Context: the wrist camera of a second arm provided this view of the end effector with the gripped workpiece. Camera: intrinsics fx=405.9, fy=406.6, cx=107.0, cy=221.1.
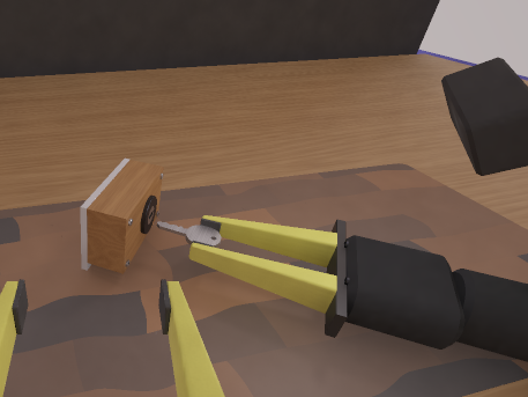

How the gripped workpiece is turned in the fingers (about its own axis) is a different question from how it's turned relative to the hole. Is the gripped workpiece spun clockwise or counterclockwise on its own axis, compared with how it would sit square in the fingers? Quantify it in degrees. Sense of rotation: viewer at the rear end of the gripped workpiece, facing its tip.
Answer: Can't tell exactly from this view: somewhere between 22° clockwise and 29° counterclockwise. A closer look or another angle would help.
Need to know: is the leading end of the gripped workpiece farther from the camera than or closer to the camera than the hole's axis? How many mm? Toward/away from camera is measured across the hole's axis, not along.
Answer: Can't tell exactly from this view: probably between 12.0 mm closer and 5.0 mm farther. I'd look again from closer, or from another side.
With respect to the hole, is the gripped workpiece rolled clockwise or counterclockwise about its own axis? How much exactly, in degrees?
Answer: Hard to tell from this view: somewhere between 46° clockwise and 5° counterclockwise. A closer look or another angle would help.
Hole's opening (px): (150, 215)
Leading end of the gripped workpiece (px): (157, 223)
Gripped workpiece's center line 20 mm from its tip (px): (183, 231)
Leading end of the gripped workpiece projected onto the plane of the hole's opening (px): (149, 221)
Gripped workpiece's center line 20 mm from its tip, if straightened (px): (184, 230)
